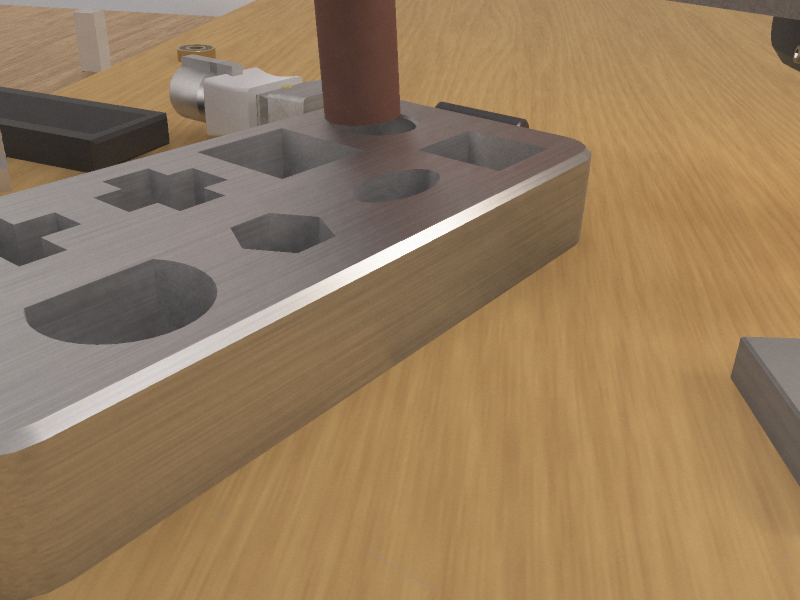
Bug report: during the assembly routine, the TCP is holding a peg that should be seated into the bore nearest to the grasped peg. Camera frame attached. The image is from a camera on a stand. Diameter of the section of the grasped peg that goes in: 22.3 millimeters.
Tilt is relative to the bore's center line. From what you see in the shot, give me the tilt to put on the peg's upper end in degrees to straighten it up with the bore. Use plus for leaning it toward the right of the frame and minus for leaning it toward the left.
4°
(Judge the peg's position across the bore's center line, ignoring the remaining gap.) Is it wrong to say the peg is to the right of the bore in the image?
Yes
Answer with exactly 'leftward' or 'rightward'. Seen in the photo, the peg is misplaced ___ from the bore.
leftward
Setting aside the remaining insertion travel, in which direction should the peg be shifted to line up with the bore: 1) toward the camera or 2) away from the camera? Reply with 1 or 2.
1
